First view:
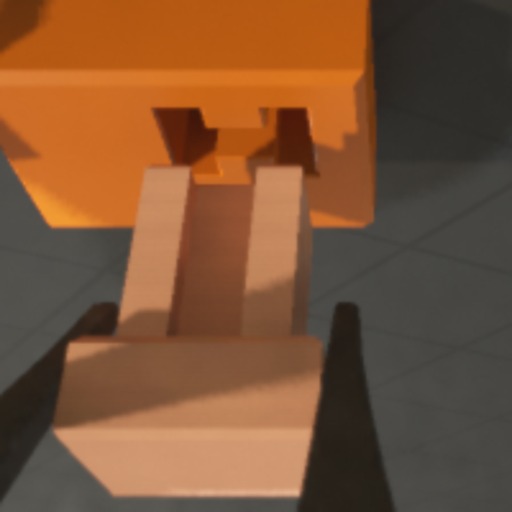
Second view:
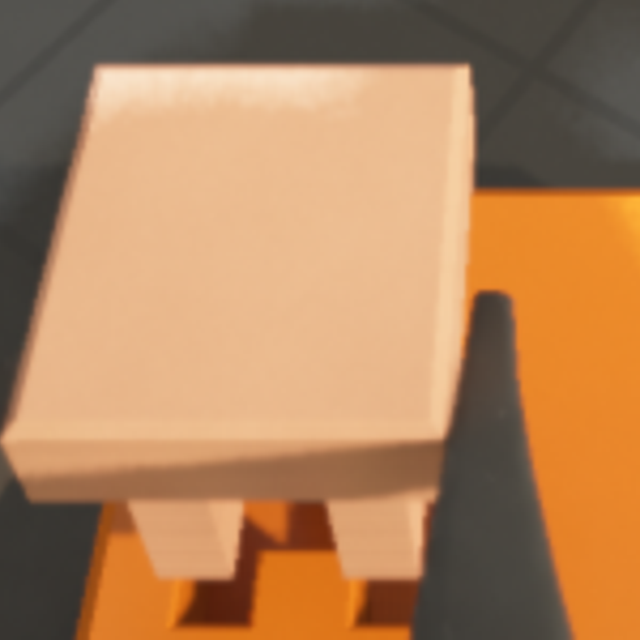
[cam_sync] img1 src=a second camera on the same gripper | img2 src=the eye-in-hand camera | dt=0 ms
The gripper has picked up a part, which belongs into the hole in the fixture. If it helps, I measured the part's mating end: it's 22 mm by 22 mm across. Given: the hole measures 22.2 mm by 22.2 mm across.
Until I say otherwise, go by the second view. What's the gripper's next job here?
It's lined up and straight, so guide it straight in.

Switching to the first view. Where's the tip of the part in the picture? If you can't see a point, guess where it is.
[234, 196]

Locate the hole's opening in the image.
[239, 144]

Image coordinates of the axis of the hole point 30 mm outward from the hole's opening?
[217, 346]

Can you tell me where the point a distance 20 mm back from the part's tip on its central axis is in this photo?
[218, 334]

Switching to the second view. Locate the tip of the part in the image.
[305, 450]

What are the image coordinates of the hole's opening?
[315, 493]

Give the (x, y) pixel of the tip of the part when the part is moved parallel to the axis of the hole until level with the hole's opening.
[315, 491]

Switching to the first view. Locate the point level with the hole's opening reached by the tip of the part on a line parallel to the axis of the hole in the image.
[240, 144]
